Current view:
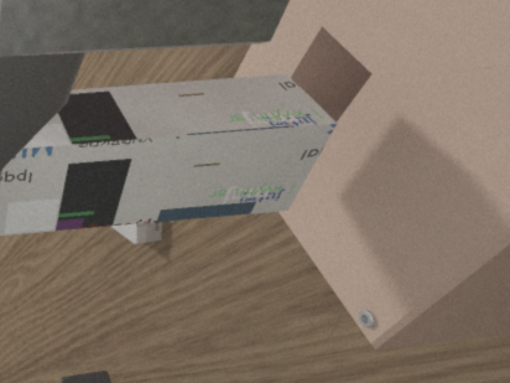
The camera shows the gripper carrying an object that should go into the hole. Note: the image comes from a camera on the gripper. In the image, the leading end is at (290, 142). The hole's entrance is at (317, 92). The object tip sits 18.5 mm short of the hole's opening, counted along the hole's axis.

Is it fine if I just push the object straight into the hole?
Not yet. Tilt the object's back end 3° closer to the camera, pivoting on its leading end. Roll it 5° clockwise, as seen from its back end. Shift the object 12 mm up in the image and 13 mm farther from the camera. Then push it straight in.
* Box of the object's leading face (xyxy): [252, 77, 337, 206]
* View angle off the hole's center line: 49°
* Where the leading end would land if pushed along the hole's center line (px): (359, 137)
